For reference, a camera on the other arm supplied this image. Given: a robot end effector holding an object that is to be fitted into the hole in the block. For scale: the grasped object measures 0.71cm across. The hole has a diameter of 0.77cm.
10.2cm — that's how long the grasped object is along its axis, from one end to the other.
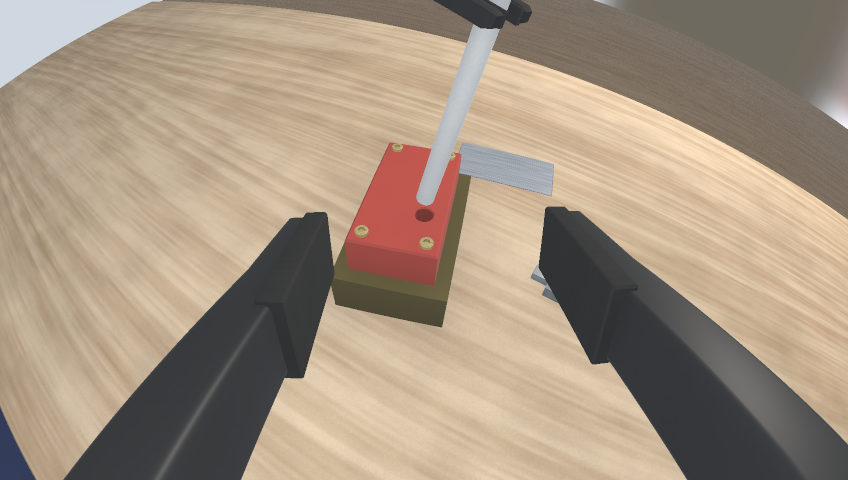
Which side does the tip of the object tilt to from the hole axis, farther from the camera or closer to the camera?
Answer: Farther

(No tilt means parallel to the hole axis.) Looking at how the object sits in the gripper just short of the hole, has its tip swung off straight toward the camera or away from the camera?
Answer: Its tip has swung 7.2° away from the camera.

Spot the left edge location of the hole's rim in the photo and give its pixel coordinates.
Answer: x=414, y=213

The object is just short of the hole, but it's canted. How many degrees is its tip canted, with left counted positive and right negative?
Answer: +9.8°

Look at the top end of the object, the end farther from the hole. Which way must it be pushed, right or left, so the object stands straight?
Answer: Left

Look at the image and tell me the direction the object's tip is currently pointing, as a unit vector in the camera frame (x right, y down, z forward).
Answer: [-0.22, 0.54, 0.81]

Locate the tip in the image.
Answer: x=425, y=198

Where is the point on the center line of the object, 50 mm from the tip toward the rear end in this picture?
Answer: x=460, y=98

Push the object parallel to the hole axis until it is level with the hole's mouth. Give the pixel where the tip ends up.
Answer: x=423, y=216

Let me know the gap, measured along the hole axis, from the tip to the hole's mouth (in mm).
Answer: 10.5 mm

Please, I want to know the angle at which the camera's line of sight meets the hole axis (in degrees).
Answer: 45.0 degrees

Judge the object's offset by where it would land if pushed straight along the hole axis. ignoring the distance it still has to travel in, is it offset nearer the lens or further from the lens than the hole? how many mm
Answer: nearer the lens, 1.4 mm

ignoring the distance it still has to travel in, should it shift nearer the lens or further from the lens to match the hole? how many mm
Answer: further from the lens, 1.4 mm

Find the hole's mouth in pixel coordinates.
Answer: x=423, y=214
